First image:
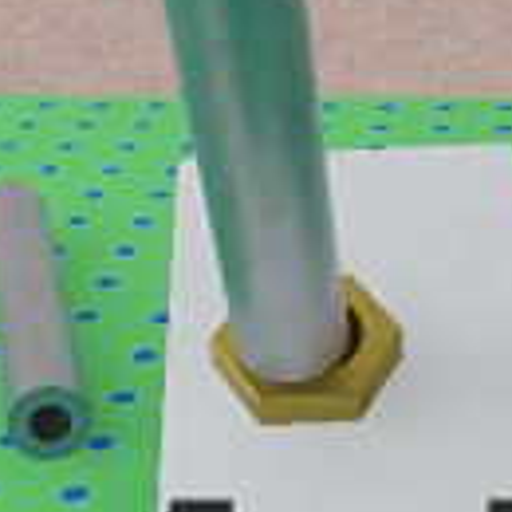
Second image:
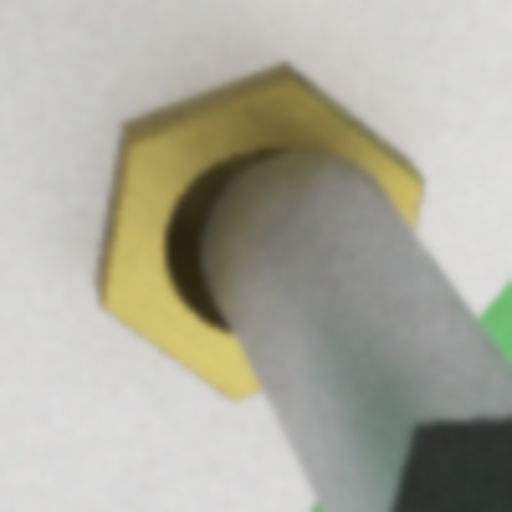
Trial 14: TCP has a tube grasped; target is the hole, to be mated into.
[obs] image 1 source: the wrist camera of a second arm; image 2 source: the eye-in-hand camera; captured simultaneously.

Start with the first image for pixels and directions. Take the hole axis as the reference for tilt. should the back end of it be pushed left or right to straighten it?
right
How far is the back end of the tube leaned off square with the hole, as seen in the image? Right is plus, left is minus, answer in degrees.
-3°
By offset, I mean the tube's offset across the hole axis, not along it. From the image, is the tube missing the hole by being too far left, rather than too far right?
Yes
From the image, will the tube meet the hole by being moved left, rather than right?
No
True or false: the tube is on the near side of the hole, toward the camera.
True
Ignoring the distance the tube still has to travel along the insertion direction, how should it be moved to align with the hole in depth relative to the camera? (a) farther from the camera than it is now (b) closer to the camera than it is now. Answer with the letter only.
a
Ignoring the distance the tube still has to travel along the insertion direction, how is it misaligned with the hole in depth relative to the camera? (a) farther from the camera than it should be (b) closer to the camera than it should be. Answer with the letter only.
b
